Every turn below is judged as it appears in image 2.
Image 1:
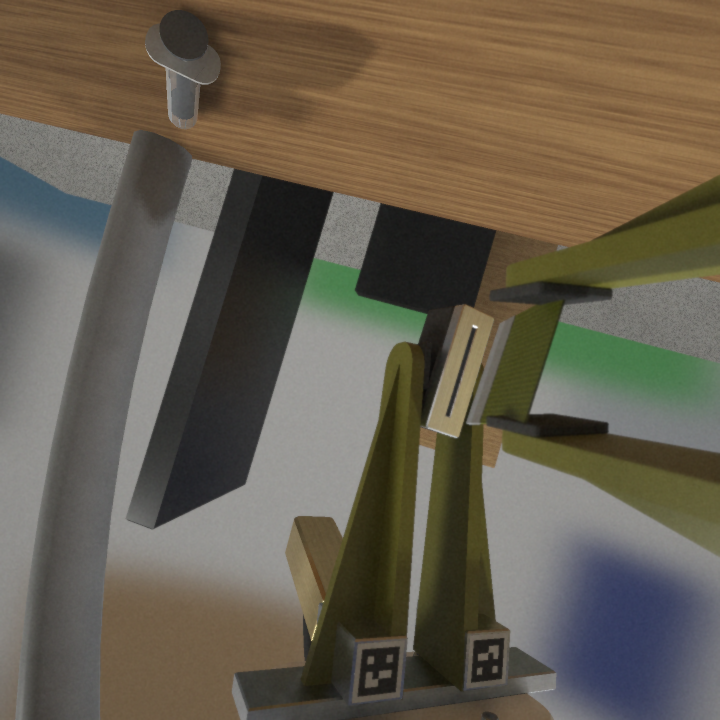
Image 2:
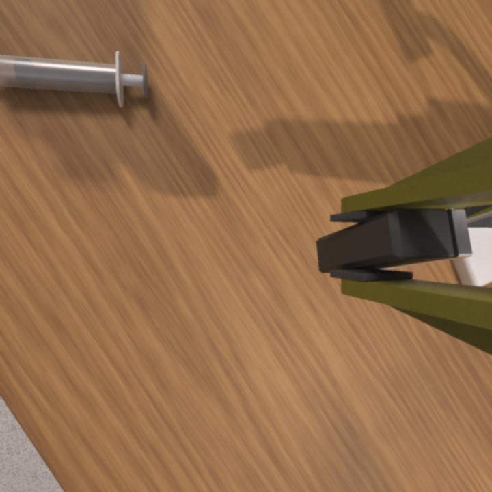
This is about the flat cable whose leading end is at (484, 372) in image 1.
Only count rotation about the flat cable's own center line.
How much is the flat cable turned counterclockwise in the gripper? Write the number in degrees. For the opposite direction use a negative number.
20.6

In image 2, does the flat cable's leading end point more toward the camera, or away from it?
toward

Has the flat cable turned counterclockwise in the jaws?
yes
